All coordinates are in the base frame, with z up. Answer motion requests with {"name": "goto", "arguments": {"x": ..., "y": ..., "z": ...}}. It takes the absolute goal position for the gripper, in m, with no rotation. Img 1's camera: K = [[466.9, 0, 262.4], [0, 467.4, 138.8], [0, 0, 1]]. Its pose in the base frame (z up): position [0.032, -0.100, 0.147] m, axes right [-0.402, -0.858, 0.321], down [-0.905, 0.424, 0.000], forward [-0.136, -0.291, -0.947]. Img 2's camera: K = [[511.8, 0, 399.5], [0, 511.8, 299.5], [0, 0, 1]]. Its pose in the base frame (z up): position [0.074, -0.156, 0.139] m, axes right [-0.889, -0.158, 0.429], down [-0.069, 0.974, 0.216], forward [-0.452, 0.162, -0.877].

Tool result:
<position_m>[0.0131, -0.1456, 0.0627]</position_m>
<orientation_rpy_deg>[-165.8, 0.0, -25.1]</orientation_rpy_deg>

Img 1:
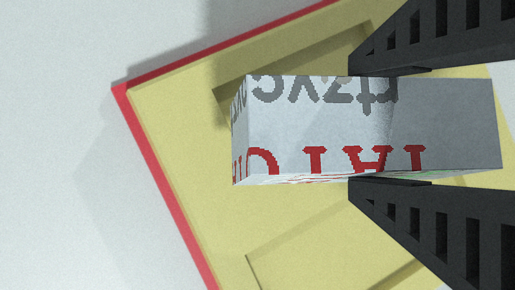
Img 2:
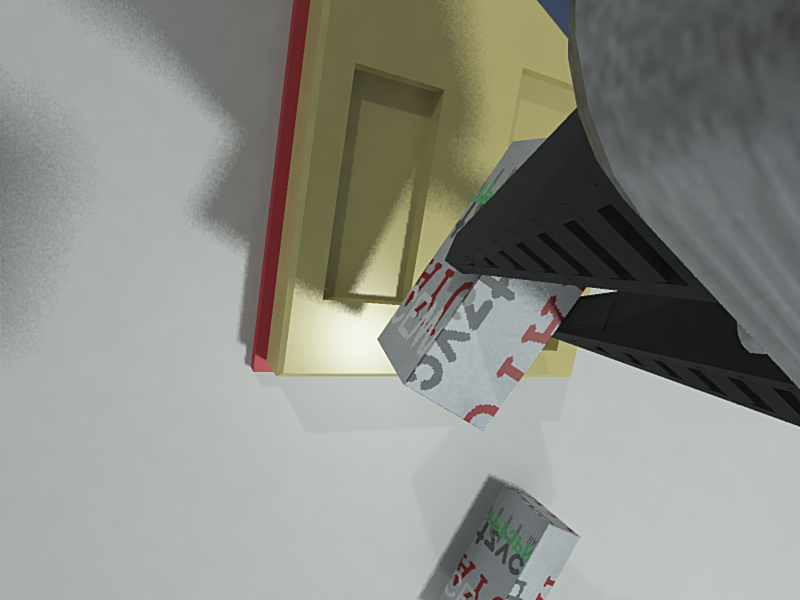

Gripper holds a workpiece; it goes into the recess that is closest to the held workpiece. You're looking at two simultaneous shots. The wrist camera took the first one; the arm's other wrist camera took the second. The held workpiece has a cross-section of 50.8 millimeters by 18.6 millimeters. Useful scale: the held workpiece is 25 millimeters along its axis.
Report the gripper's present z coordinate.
0.0627
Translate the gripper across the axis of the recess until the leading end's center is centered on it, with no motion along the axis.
{"name": "goto", "arguments": {"x": 0.0251, "y": -0.1583, "z": 0.0627}}
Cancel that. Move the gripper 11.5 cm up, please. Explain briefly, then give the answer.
Now at [0.0131, -0.1456, 0.0627]
Move by [0.0000, 0.0000, 0.1150]
x: 0.0131 + 0.0000 = 0.0131
y: -0.1456 + 0.0000 = -0.1456
z: 0.0627 + 0.1150 = 0.1777
Final answer: {"name": "goto", "arguments": {"x": 0.0131, "y": -0.1456, "z": 0.1777}}
